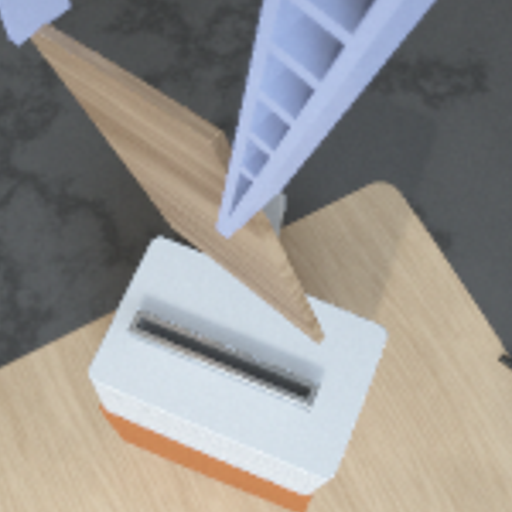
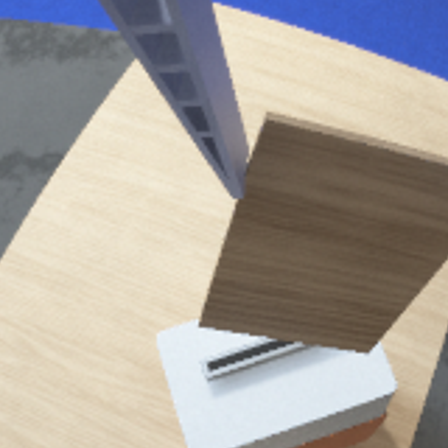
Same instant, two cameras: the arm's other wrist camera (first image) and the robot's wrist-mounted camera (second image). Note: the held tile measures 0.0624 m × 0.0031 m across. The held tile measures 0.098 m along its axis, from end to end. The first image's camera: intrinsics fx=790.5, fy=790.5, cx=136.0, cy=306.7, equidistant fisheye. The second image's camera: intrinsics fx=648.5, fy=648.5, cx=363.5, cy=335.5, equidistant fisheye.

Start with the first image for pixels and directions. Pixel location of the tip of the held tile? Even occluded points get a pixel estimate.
[244, 278]

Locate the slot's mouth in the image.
[223, 357]

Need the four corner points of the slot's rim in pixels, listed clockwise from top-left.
[141, 316], [312, 388], [307, 399], [135, 327]

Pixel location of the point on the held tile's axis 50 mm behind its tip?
[188, 191]

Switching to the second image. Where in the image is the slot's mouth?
[279, 343]

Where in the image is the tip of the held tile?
[285, 337]

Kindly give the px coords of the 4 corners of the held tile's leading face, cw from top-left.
[198, 319], [368, 346], [368, 354], [197, 327]

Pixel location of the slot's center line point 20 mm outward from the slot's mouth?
[276, 327]

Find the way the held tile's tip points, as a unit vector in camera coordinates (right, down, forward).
[-0.36, 0.46, 0.82]

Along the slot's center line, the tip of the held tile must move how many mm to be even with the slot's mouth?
Can't tell exactly from this far: probably 22 to 50 mm. A closer look would help.

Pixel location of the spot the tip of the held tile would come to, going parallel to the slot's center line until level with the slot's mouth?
[289, 370]

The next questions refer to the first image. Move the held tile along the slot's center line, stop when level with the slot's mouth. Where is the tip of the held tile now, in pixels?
[236, 325]

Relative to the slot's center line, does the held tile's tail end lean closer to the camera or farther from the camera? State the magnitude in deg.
Farther, 1.5°

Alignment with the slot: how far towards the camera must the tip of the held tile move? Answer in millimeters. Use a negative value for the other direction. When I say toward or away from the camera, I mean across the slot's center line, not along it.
12.3

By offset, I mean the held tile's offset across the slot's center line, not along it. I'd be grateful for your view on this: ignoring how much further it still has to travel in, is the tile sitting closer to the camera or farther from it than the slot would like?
farther

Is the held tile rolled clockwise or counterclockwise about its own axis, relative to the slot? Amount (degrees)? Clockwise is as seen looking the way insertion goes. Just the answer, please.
Clockwise, 21.9°

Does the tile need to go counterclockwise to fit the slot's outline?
Yes

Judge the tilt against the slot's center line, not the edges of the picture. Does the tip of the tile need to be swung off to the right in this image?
No.

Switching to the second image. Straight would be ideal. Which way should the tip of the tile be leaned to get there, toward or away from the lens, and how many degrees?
Away from the lens, 7.2°

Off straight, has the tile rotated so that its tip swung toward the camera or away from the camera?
Toward the camera
